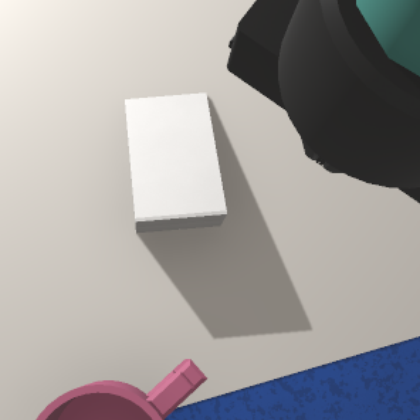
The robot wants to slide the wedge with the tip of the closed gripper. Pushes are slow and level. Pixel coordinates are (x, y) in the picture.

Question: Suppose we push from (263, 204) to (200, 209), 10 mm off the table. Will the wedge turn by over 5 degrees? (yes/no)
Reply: yes

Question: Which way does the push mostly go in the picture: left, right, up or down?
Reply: left
